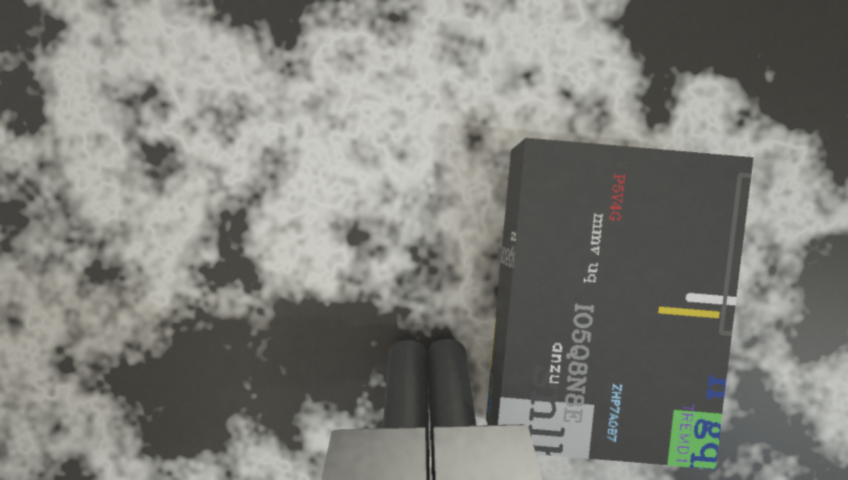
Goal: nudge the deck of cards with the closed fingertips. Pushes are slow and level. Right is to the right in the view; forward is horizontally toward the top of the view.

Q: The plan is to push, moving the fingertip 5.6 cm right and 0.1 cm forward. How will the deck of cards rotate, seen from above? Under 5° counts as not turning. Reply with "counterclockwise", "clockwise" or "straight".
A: counterclockwise
